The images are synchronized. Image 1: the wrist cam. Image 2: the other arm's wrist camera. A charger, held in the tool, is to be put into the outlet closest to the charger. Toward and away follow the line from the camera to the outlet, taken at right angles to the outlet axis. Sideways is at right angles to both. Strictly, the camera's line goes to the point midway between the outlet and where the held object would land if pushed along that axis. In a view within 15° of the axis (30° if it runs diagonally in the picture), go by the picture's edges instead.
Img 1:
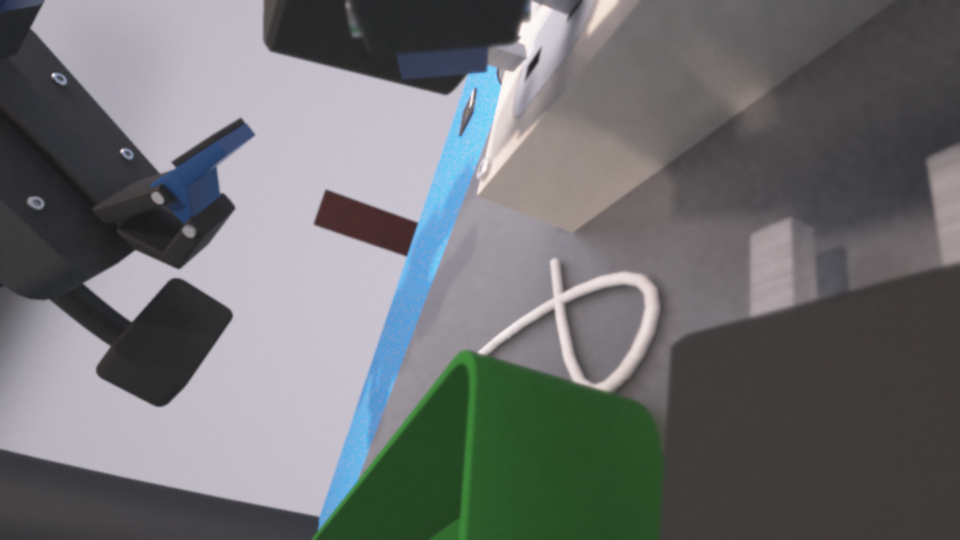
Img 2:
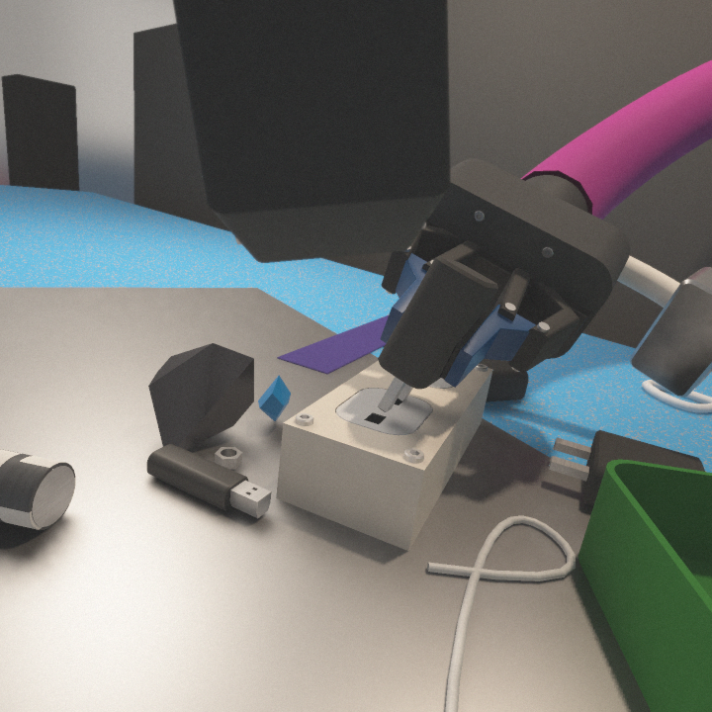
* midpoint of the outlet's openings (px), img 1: (553, 34)
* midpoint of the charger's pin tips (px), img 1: (546, 31)
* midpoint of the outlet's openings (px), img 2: (385, 409)
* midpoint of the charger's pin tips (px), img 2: (392, 403)
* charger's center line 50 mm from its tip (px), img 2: (457, 294)
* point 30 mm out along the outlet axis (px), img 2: (397, 338)
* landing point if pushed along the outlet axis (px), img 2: (391, 409)
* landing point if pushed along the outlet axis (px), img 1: (555, 35)
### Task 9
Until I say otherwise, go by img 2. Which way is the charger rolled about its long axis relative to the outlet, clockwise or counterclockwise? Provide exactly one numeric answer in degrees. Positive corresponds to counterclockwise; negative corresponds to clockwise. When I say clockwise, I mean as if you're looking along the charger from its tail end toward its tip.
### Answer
0
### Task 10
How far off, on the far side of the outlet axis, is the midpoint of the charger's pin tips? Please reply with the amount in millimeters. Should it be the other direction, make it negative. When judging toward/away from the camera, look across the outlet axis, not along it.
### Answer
1
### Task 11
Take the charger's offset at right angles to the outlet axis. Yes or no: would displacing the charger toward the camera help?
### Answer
Yes
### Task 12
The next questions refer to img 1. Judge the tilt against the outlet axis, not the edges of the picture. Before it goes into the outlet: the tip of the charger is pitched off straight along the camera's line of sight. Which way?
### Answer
Away from the lens
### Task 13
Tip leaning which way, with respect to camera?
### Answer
Away from the camera.
